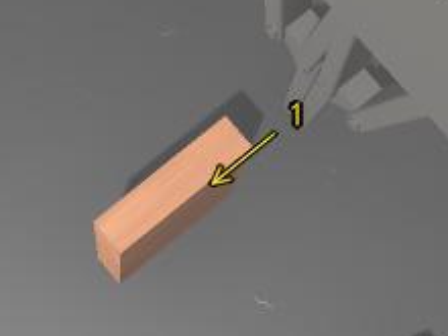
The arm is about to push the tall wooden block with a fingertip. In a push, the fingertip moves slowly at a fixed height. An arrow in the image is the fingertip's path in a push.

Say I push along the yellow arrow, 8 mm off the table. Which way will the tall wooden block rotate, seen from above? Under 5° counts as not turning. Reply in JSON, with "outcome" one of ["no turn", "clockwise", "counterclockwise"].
{"outcome": "no turn"}

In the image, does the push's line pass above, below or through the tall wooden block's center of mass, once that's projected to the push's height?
Through it

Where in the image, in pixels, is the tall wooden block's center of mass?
(168, 207)

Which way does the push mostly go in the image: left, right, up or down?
left

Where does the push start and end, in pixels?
From (274, 133) to (212, 183)
